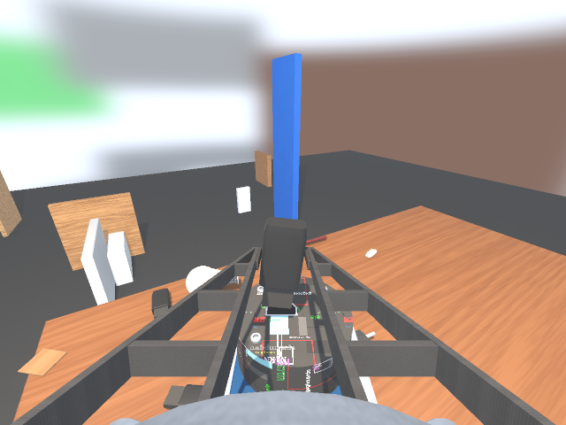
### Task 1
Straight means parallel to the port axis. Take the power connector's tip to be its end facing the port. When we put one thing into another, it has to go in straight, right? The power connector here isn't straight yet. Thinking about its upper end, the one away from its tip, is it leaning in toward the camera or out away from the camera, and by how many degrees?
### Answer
Out away from the camera, 2 degrees.

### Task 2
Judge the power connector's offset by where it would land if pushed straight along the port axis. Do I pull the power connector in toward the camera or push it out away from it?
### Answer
Push it out away from the camera, 8 mm.

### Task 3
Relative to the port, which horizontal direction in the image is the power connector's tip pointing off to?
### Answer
Left

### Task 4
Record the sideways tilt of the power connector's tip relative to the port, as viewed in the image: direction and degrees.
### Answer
Left, 6°

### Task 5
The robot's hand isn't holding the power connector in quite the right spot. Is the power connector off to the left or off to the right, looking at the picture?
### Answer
It's off to the left.

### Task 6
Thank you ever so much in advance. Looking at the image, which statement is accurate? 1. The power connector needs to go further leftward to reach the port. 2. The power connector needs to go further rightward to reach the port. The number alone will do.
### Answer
2
